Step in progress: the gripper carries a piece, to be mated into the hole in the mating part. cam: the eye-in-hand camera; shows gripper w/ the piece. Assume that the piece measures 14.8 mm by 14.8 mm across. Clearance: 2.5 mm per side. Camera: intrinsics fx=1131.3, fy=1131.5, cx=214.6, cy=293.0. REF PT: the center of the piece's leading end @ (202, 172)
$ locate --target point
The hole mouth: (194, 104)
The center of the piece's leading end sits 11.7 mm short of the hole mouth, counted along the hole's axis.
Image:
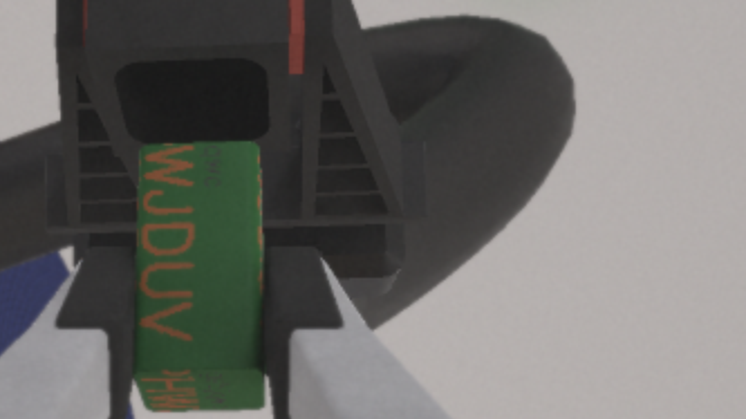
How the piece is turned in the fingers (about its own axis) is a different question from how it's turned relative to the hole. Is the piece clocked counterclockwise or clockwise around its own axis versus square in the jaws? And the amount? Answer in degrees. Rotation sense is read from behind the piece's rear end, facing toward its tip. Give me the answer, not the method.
Counterclockwise, 4°

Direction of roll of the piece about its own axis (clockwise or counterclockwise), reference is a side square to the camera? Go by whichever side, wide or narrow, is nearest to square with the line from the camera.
Counterclockwise

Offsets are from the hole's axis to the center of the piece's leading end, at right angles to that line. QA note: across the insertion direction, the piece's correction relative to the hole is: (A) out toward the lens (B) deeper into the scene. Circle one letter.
B

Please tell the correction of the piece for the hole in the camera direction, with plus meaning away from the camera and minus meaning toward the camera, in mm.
+2.0 mm

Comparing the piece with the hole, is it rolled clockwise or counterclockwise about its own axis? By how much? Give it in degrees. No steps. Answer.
0°
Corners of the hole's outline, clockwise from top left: (109, 62), (266, 56), (270, 141), (130, 146)
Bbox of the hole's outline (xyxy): [109, 56, 270, 146]
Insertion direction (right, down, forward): [0.00, -0.91, 0.41]
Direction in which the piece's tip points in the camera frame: [0.00, -0.91, 0.41]
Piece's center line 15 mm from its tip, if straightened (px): (201, 279)
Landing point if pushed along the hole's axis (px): (203, 95)
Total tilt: 0°
